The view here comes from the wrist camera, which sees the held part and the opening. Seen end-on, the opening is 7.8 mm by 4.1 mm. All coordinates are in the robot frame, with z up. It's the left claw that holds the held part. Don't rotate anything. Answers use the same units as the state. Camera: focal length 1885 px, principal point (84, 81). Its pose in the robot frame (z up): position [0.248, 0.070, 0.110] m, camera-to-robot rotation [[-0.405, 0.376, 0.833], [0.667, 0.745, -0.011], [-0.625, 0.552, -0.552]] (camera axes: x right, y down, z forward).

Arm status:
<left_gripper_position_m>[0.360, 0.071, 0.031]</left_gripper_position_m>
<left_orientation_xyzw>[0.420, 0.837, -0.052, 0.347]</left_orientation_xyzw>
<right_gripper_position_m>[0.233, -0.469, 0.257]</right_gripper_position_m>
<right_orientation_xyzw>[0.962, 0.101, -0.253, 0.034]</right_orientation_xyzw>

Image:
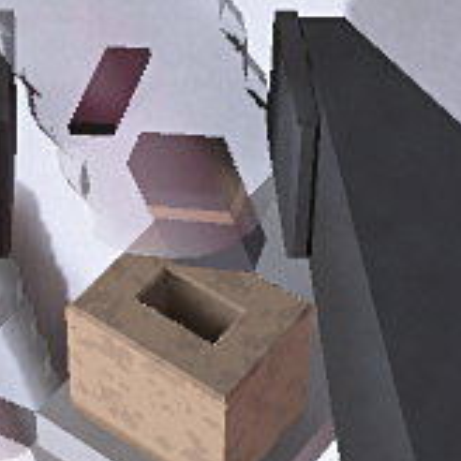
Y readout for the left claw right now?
0.071 m

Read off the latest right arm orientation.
[0.962, 0.101, -0.253, 0.034]
